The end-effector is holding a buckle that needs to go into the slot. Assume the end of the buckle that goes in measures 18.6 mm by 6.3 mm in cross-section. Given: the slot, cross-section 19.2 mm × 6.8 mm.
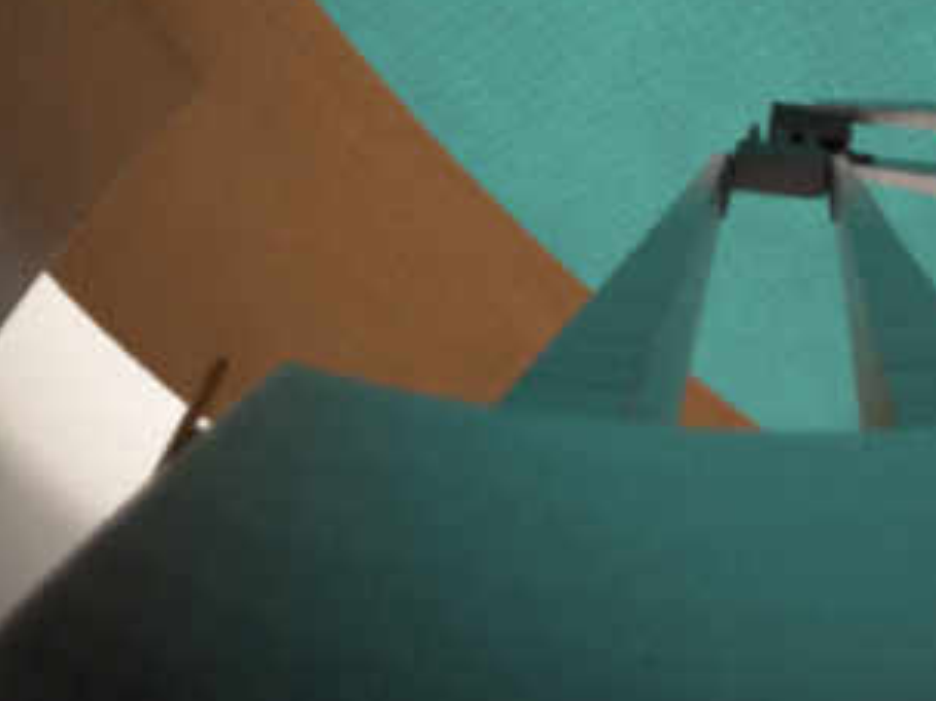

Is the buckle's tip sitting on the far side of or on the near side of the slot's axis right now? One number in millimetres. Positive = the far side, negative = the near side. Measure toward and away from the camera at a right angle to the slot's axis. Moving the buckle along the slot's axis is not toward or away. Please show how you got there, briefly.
Tip at [781, 137], slot at [808, 147]
Gap along the axis ≈ 2.4 mm
Pushed straight in, it lands at [781, 135]
Its miss has a component of 12.3 px to the near side
Scale that way ≈ 3.41 px/mm
Offset = 12.3 / 3.41 = 3.6 mm
So: -3.6
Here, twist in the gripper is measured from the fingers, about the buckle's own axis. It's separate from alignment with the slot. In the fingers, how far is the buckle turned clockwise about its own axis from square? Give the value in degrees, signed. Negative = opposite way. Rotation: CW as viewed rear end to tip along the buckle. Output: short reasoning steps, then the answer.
Across its tip, its midline runs from [751, 134] to [811, 140]
Square in the fingers, that would run from [751, 136] to [811, 137]
So it's rolled about 5° clockwise
So: 5
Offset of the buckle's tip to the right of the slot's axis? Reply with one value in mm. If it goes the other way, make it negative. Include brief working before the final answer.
Tip at [781, 137], slot at [808, 147]
Gap along the axis ≈ 2.4 mm
Pushed straight in, it lands at [781, 135]
Its miss has a component of 27.2 px left
Scale that way ≈ 3.55 px/mm
Offset = 27.2 / 3.55 = 7.7 mm
So: -7.7
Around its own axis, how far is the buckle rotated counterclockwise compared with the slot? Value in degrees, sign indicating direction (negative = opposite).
-1
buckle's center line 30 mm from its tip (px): [779, 170]
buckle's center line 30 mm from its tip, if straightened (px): [779, 170]
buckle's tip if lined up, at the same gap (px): [809, 149]
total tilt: 0 degrees
